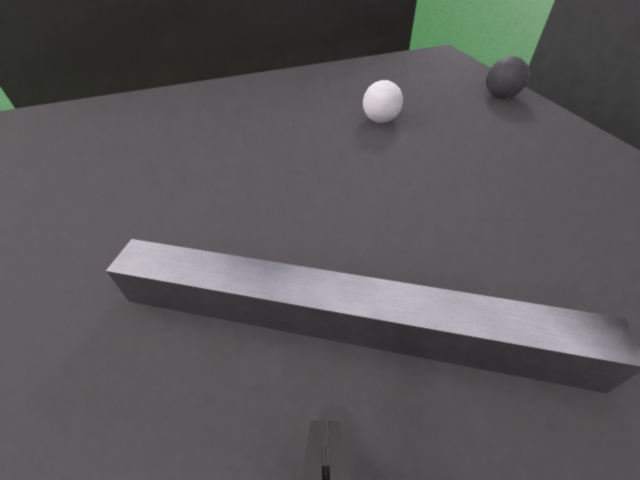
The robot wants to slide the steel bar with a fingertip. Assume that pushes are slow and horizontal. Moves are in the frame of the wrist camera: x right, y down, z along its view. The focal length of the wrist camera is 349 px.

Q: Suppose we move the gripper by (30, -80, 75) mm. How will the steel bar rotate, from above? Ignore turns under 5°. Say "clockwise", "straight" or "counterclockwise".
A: counterclockwise
